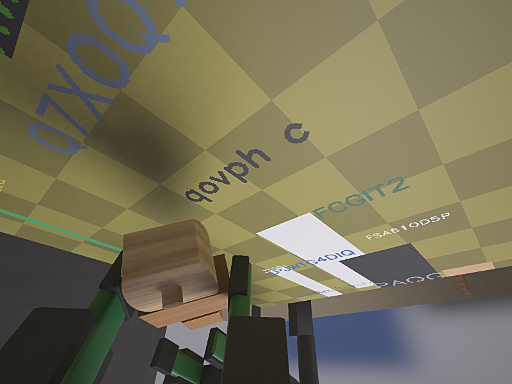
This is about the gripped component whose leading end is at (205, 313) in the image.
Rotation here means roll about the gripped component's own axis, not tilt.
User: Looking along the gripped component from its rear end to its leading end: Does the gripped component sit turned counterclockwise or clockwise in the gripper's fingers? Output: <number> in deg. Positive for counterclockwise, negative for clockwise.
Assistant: 18
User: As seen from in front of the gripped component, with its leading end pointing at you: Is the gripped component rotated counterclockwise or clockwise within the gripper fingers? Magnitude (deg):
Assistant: Clockwise, 18°
